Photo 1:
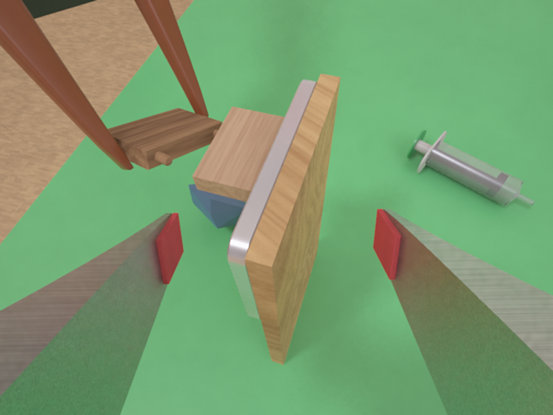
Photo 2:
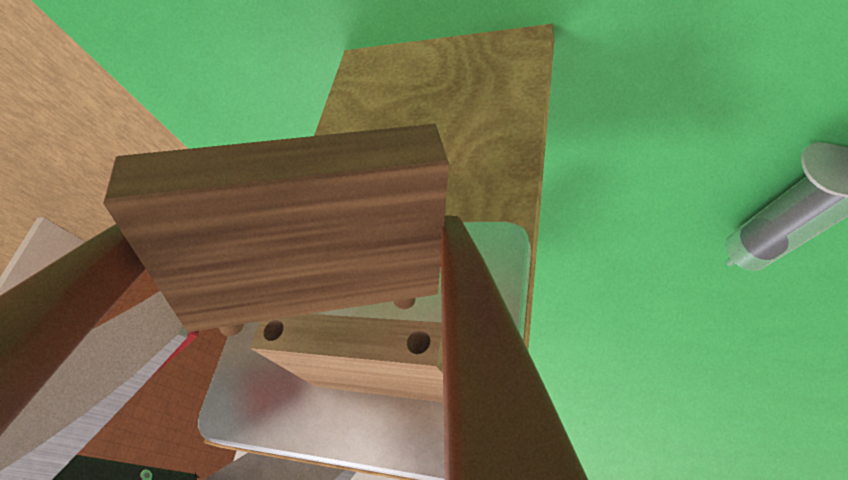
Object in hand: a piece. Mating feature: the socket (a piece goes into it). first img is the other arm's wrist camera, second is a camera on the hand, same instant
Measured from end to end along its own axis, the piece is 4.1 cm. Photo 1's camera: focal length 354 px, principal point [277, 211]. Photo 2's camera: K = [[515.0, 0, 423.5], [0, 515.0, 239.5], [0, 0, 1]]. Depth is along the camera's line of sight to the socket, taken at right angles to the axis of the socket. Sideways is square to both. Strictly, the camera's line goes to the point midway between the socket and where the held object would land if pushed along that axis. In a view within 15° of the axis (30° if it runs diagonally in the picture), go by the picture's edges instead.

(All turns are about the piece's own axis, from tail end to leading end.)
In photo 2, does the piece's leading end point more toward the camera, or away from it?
away

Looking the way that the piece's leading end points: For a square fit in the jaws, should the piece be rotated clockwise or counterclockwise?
clockwise

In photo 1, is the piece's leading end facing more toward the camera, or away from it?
toward

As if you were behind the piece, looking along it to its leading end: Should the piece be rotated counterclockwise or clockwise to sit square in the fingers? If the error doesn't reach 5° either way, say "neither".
clockwise

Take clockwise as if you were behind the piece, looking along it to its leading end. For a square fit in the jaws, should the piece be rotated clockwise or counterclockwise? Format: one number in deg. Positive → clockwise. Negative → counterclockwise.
13
